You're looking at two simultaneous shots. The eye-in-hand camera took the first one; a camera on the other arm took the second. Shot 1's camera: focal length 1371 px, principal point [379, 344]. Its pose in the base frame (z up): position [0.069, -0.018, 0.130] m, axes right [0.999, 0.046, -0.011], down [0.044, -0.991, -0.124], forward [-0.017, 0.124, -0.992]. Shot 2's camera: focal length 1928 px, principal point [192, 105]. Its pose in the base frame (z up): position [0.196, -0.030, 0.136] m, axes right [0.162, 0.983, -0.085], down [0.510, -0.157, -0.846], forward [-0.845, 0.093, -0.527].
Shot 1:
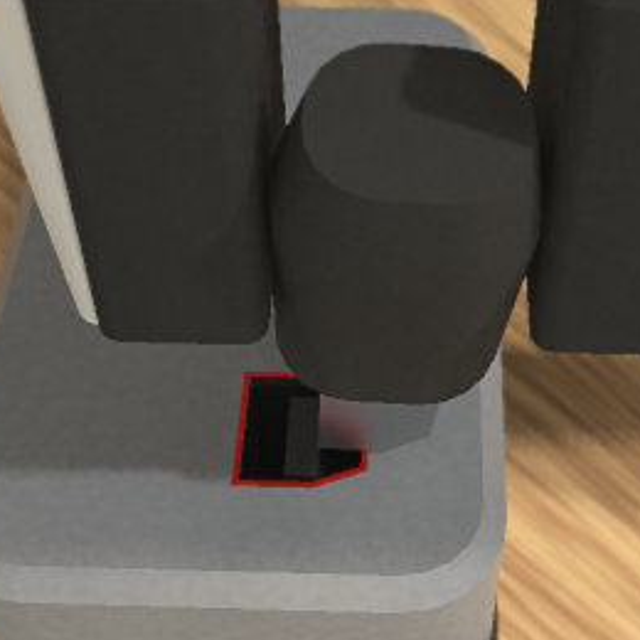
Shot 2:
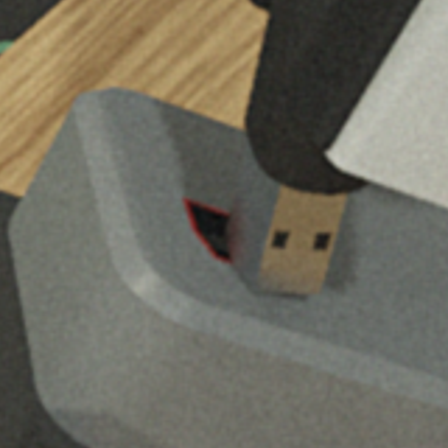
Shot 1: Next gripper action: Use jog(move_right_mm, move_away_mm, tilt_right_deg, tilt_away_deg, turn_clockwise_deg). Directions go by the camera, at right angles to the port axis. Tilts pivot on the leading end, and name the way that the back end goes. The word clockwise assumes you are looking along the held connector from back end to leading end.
jog(-4.9, -1.7, -2, 18, 0)
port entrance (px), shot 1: [303, 428]
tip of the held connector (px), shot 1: [376, 393]
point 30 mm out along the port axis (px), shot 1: [280, 68]
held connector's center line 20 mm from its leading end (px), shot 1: [396, 265]
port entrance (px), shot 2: [238, 241]
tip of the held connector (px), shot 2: [277, 267]
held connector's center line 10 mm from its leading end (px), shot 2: [302, 170]
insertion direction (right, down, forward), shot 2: [-0.46, 0.80, 0.38]
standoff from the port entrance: 1.3 mm
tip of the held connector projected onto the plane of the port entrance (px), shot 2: [270, 279]
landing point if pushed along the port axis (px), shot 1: [375, 406]
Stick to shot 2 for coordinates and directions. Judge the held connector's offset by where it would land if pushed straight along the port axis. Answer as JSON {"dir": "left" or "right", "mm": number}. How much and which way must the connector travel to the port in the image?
{"dir": "left", "mm": 4.0}
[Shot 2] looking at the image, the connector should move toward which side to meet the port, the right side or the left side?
the left side
